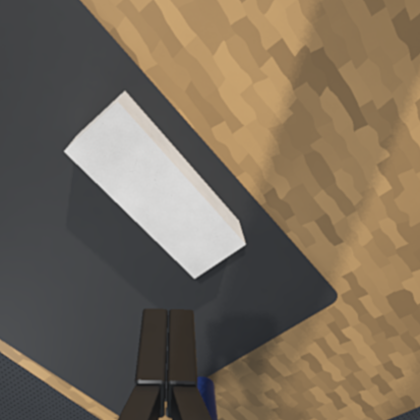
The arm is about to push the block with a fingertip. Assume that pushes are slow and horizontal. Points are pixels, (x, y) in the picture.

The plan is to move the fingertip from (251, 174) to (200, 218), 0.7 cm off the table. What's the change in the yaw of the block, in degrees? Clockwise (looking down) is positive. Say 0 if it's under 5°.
21
